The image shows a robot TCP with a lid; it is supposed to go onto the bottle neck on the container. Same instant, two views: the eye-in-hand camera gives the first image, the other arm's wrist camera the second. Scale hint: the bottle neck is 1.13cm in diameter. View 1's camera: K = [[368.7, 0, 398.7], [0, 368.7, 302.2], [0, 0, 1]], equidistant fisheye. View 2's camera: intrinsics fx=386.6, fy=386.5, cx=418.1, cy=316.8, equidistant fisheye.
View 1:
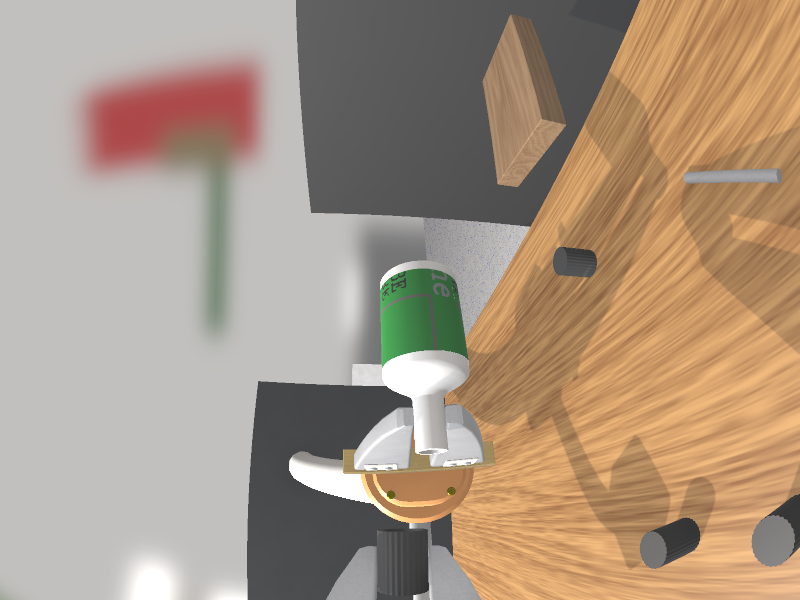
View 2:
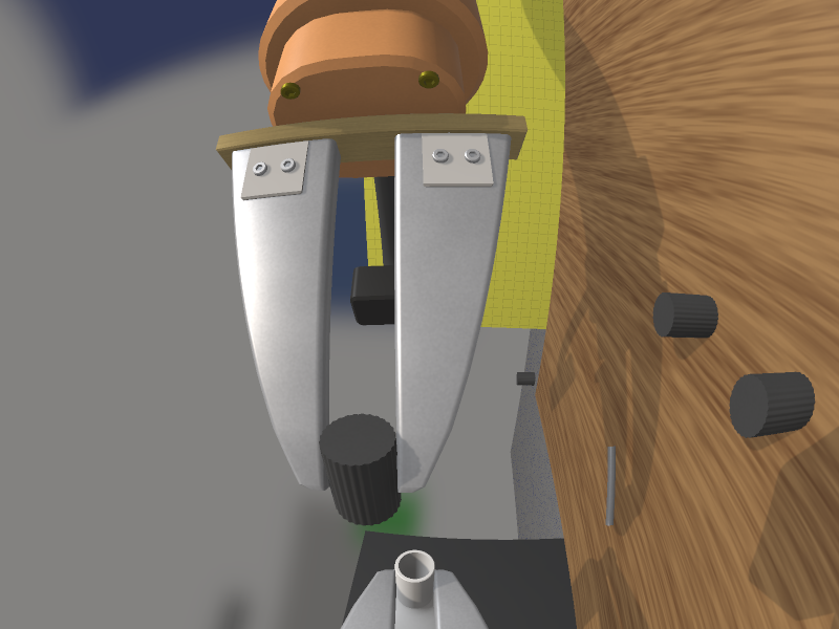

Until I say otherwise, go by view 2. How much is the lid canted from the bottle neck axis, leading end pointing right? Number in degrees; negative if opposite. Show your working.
Leading end at [367, 499]
20 mm back along its center line: [357, 440]
If it were straight, that would be at [361, 438]
The difference has a component of 3.5 px left
At about 4.79 px/mm, that's 3.5 / 4.79 = 0.7 mm
Its tail end leans asin(0.7 / 20) = 2° that way, so its leading end points right
Final answer: 2
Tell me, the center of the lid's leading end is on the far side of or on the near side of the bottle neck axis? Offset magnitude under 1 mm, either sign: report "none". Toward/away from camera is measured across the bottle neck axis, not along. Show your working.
View 2: leading end at [367, 499], bottle neck at [415, 565]
View 1: leading end at [402, 530], bottle neck at [432, 451]
Let g be the gap along the axis, d the offset away from view 2's camera, and s the offset to the right in view 2
s ≈ -11.0 mm
In view 2 it looks 16.0 mm out along the axis: 0.5 g + 0.86 d + 0.08 s = 16.0
In view 1 it looks 25.4 mm out along the axis: 0.99 g - 0.16 d = 25.4
Solving: g = 26.4 mm, d = 4.3 mm
Final answer: Far side
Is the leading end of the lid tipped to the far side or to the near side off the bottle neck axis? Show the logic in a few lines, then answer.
Leading end at [367, 499]
20 mm back along its center line: [357, 440]
If it were straight, that would be at [361, 438]
The difference has a component of 2.0 px to the near side
At about 3.12 px/mm, that's 2.0 / 3.12 = 0.6 mm
Its tail end leans asin(0.6 / 20) = 2° that way, so its leading end points to the far side
Final answer: Far side
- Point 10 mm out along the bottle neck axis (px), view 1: [434, 480]
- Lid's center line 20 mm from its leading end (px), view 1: [403, 588]
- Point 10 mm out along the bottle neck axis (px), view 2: [415, 547]
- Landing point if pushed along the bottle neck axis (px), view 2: [375, 555]
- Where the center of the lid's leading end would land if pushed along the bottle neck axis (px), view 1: [398, 452]
